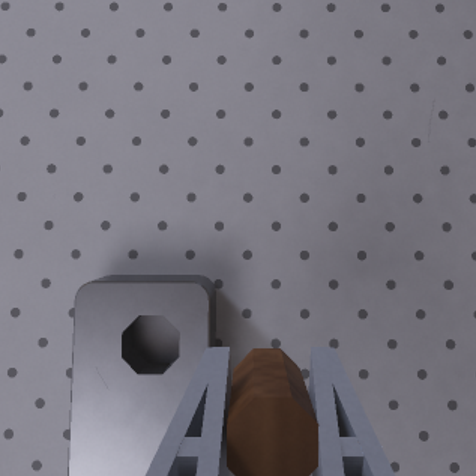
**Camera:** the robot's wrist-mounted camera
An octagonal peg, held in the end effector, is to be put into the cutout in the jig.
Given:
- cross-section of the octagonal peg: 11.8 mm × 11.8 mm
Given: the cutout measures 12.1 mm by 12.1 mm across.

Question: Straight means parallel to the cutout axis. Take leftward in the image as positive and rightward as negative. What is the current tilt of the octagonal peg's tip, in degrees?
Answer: 2°
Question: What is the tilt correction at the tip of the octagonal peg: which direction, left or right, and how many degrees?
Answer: Right, 2°
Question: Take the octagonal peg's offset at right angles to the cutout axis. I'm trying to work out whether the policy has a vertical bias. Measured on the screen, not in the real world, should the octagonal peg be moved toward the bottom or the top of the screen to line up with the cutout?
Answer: Top
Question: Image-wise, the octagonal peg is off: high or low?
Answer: Low
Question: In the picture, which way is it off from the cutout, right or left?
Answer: right
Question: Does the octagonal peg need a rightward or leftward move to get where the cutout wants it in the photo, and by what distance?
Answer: Leftward, 24.2 mm
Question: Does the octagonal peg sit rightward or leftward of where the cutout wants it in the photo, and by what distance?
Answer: Rightward, 24.2 mm
